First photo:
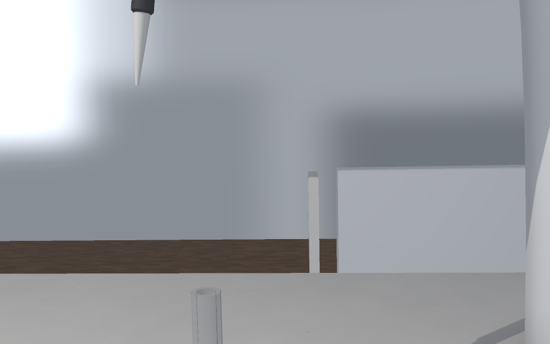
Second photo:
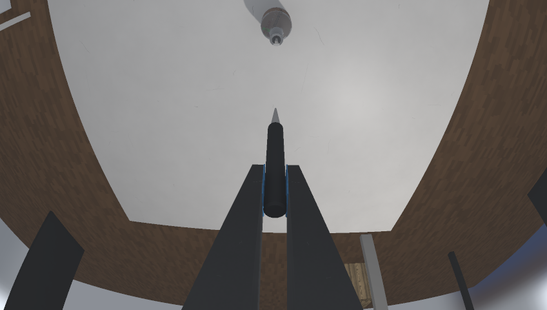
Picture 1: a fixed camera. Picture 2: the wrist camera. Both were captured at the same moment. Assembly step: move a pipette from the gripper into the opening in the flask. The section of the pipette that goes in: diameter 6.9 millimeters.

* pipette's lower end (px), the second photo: (275, 108)
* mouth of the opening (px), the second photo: (276, 39)
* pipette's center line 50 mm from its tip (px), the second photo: (275, 145)
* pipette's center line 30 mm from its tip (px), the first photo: (142, 13)
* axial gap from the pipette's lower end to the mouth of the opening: 89.8 mm
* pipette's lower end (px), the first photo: (137, 85)
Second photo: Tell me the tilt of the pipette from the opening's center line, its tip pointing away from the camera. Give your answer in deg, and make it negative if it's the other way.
+7
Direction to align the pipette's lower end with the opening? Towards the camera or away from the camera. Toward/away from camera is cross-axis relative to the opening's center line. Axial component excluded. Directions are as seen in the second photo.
towards
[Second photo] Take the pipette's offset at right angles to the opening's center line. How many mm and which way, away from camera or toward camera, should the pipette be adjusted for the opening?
26.6 mm toward the camera.
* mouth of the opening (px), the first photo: (206, 291)
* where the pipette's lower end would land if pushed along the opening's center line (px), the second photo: (275, 64)
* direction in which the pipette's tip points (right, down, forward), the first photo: [-0.10, 0.99, 0.09]
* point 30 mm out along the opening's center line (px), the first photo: (203, 223)
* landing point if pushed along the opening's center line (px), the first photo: (146, 291)
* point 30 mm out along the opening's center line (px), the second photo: (276, 48)
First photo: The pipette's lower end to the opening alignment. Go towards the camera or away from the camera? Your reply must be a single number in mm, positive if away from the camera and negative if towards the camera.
-6.5
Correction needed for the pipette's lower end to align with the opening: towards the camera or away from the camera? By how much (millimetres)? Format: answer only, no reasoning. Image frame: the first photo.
towards, 6.5 mm
